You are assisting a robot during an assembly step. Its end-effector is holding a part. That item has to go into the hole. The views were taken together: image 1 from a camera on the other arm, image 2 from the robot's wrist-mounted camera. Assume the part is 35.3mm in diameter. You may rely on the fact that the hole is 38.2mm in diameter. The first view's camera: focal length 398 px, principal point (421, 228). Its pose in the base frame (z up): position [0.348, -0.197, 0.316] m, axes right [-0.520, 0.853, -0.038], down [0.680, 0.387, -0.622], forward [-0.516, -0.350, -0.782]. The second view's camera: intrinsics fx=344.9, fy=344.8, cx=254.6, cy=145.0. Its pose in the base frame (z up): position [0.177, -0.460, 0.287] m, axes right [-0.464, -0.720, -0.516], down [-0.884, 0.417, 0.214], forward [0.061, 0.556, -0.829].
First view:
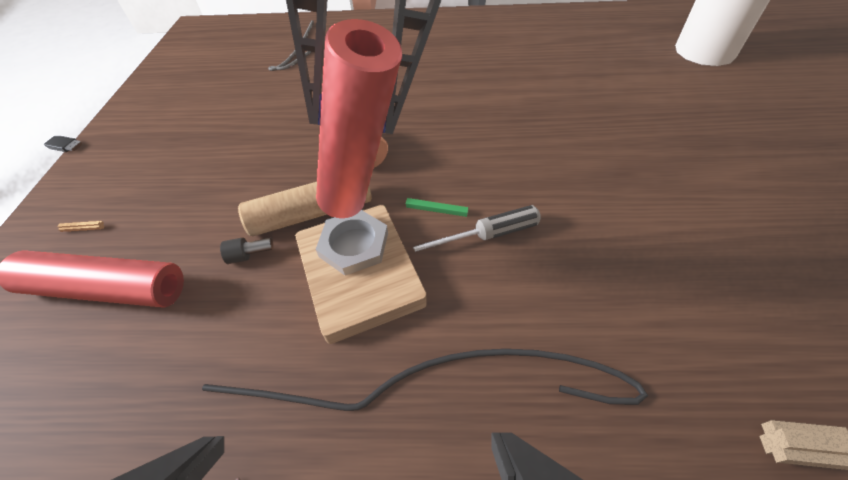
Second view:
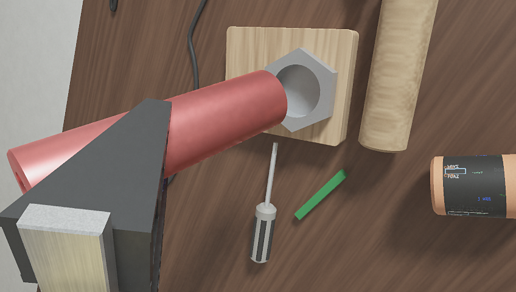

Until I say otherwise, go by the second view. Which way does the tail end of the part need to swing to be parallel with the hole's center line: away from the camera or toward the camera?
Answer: toward
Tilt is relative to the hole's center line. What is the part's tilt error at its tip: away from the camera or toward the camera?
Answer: The tip is off by 18° toward the camera.
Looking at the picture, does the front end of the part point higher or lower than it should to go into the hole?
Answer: higher
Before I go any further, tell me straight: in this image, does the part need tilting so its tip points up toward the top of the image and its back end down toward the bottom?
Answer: No
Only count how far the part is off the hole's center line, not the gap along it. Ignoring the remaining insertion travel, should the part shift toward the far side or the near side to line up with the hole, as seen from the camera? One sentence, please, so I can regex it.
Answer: It should shift toward the far side.
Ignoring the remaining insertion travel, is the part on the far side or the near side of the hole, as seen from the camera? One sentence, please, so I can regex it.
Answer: It is on the near side.
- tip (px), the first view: (340, 197)
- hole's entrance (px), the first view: (351, 237)
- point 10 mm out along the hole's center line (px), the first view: (349, 229)
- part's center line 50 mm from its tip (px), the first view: (347, 154)
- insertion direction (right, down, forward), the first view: [0.04, 0.62, 0.78]
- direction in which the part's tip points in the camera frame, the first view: [-0.25, 0.47, 0.84]
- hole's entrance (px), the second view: (295, 91)
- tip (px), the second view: (265, 98)
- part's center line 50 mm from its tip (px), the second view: (199, 124)
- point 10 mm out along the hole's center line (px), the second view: (289, 92)
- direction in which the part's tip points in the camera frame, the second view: [0.71, -0.36, 0.60]
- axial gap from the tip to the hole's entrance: 46.1 mm
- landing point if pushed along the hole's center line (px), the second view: (297, 92)
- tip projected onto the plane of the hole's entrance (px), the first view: (351, 235)
